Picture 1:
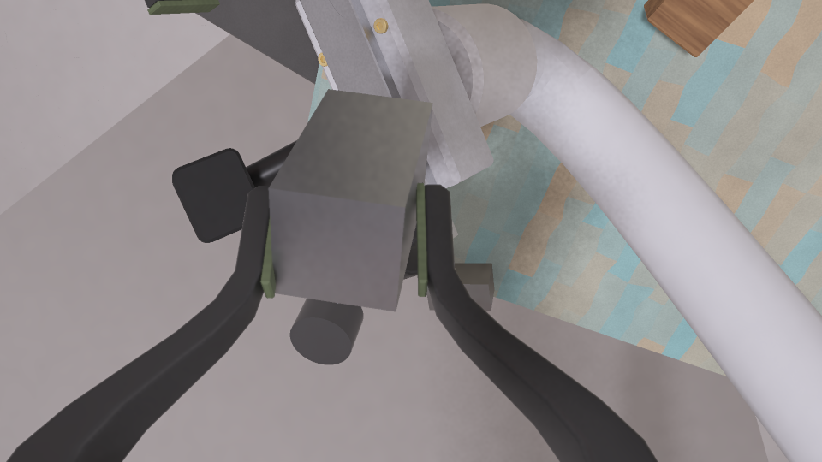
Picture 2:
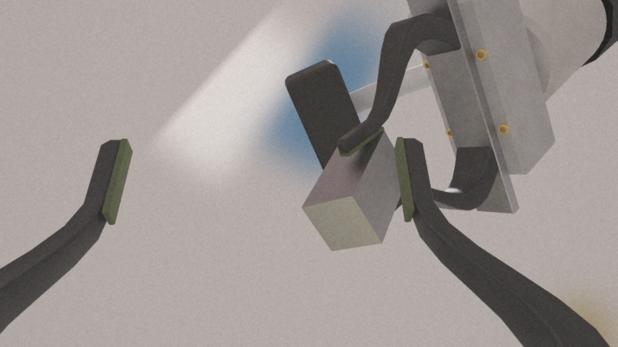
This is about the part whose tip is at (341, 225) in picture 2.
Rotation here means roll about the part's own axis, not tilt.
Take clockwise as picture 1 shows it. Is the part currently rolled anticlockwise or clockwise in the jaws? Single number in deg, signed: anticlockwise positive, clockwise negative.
-5
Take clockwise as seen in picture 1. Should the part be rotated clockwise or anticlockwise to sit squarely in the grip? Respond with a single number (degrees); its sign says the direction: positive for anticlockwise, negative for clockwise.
5
